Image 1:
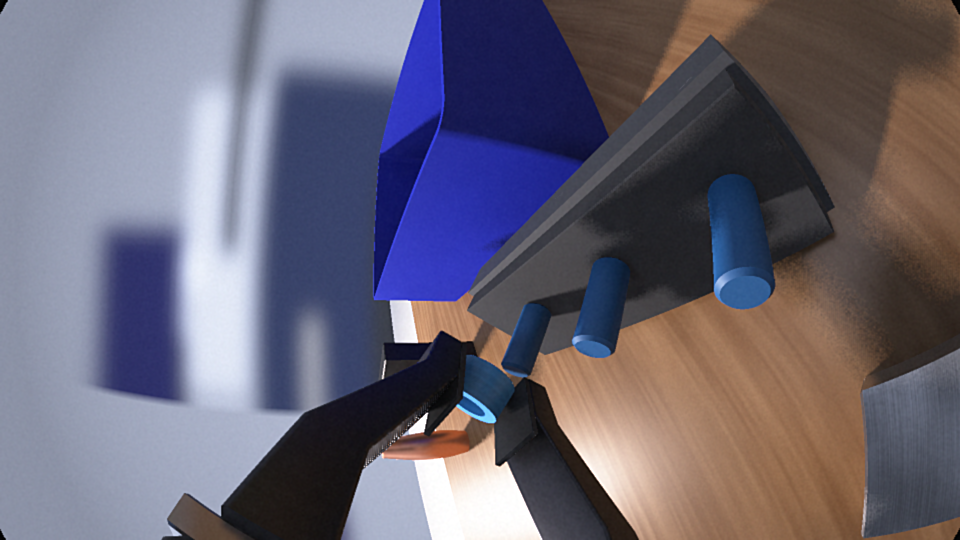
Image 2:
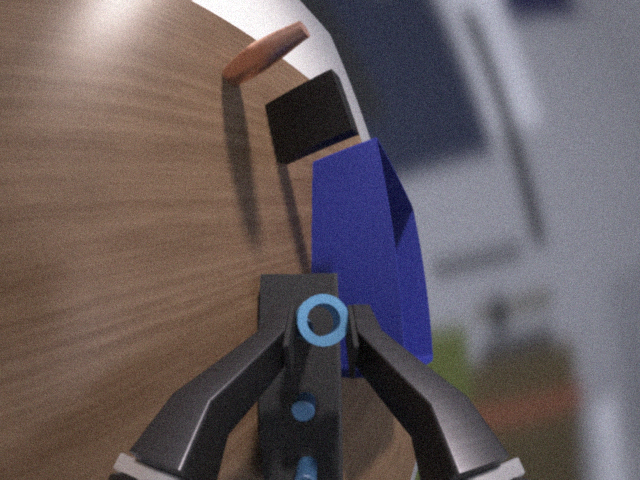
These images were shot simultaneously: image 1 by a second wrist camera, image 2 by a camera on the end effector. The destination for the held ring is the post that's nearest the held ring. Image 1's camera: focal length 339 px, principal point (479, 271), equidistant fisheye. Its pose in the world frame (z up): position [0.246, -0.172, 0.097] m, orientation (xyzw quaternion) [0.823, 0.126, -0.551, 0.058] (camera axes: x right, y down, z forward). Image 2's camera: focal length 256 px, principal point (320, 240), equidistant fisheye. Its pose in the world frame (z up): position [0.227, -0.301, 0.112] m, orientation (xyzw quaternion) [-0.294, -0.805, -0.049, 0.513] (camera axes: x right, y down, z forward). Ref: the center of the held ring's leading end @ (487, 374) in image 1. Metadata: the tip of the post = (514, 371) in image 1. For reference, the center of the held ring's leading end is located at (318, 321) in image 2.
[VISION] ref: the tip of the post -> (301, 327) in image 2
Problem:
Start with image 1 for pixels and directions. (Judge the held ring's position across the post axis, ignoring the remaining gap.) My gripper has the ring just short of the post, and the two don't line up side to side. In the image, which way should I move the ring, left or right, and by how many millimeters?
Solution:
Right, 8.2 mm
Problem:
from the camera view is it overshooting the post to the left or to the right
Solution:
to the left
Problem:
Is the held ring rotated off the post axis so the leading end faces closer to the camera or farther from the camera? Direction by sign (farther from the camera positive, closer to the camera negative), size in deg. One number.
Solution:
6
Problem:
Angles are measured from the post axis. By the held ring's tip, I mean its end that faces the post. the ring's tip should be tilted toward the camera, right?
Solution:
yes
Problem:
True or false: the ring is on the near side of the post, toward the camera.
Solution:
True
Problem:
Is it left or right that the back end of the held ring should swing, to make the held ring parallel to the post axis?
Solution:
right
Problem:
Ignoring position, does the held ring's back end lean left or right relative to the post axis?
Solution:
left
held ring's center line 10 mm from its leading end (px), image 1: (470, 398)
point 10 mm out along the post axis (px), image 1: (504, 398)
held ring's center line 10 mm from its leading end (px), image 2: (322, 320)
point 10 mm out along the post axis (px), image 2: (299, 325)
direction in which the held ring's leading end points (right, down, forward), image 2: [-0.19, 0.35, 0.92]
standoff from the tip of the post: 4.8 mm
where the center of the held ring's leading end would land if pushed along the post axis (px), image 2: (318, 322)
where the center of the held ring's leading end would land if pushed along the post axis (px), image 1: (492, 362)
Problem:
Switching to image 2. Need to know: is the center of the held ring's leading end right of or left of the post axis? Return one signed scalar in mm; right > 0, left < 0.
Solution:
7.9
